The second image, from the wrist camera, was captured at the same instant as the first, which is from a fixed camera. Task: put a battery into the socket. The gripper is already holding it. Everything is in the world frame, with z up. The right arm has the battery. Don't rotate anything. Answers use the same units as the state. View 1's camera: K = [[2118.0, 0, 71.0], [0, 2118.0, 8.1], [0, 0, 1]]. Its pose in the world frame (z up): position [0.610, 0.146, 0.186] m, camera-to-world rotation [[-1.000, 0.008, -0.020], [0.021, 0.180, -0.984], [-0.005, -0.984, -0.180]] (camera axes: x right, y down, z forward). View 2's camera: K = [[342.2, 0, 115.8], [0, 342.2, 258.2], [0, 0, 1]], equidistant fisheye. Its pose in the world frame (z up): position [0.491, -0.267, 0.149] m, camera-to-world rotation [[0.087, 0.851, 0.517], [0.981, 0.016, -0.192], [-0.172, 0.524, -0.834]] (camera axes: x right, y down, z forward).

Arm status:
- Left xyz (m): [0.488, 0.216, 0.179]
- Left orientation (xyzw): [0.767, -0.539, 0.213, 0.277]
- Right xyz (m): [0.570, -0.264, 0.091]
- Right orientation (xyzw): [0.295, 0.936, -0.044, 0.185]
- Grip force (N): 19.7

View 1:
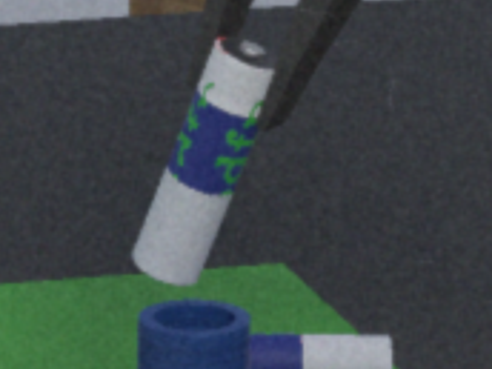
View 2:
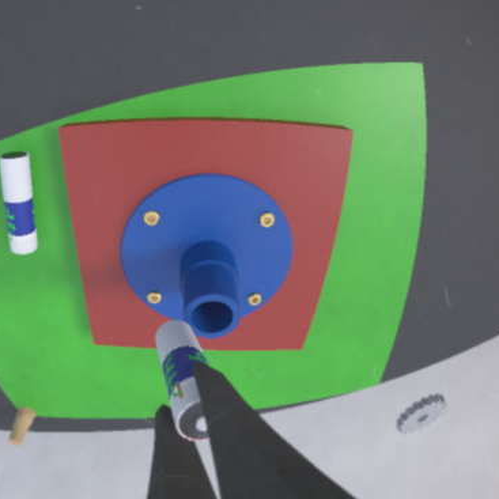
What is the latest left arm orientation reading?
[0.767, -0.539, 0.213, 0.277]
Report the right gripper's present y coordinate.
-0.264
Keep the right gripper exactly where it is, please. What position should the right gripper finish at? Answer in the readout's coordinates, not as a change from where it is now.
[0.570, -0.264, 0.091]
